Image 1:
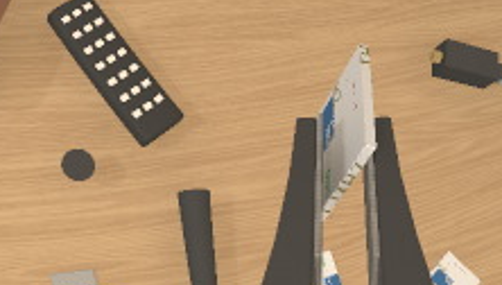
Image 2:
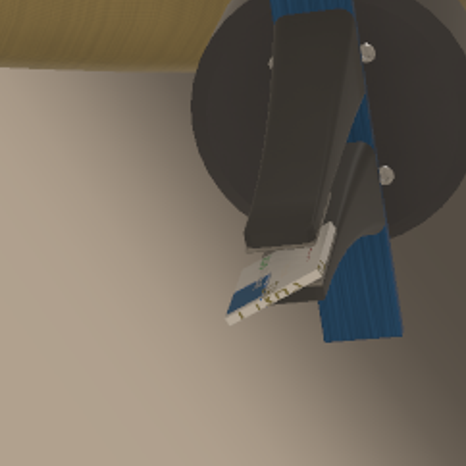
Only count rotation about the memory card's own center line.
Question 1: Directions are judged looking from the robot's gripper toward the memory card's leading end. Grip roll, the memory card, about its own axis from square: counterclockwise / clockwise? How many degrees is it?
clockwise, 23.8 degrees
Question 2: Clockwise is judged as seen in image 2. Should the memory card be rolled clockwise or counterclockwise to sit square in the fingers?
clockwise
